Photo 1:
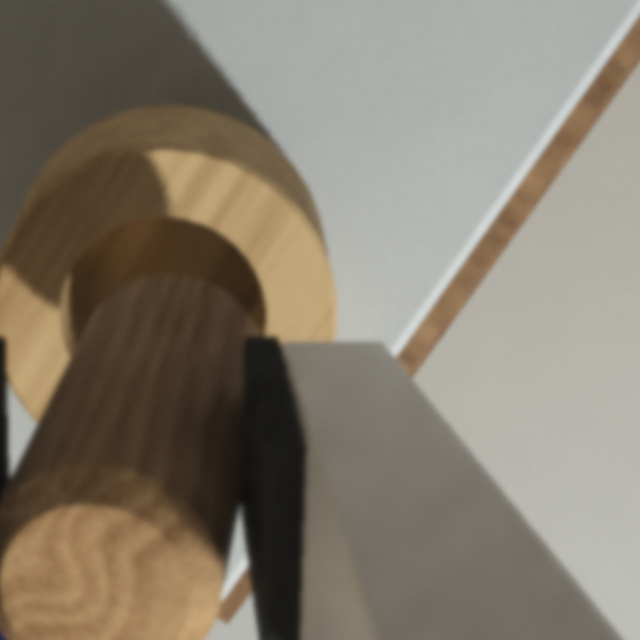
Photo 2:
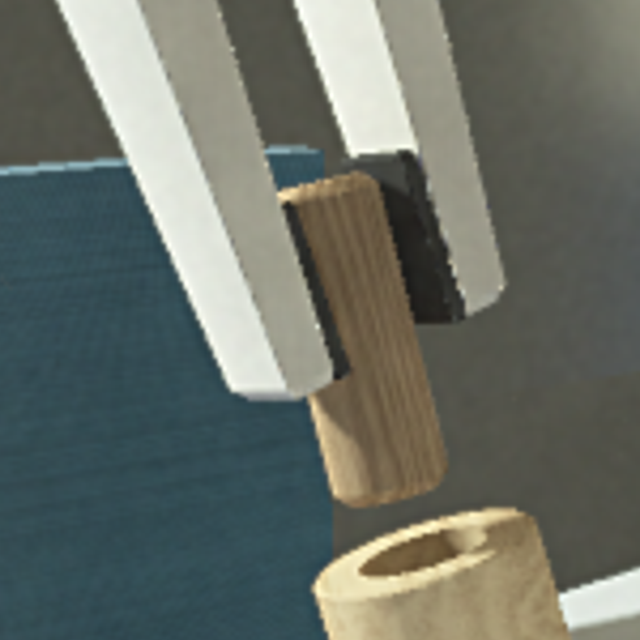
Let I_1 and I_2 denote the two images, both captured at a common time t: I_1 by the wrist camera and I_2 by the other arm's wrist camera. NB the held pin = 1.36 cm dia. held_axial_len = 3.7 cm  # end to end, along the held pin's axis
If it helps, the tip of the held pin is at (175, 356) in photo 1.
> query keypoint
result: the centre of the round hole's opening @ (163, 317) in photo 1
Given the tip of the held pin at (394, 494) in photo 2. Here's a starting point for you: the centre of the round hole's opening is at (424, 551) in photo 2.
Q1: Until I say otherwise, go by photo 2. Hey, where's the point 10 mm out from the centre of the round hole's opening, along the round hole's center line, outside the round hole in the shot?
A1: (399, 470)

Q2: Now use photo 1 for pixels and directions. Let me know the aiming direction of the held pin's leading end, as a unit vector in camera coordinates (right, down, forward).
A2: [0.14, -0.39, 0.91]

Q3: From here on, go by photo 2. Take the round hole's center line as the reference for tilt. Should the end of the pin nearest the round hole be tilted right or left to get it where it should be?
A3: right

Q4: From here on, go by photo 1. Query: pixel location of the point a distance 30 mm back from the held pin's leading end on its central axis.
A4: (113, 536)

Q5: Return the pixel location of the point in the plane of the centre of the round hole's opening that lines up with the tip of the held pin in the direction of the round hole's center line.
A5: (177, 326)

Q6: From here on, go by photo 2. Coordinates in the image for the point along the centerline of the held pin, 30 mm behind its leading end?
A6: (331, 241)

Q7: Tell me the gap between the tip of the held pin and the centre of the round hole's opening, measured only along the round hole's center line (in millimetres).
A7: 7 mm

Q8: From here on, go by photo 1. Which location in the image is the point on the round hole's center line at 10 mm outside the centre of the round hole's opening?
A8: (158, 358)

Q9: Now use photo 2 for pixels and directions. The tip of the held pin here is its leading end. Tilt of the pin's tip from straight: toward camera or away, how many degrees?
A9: Toward, 5°

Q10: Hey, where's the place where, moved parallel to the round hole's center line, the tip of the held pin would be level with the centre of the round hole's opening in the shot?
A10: (413, 554)

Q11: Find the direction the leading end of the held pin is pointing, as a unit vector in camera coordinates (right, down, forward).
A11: [0.23, 0.97, 0.12]
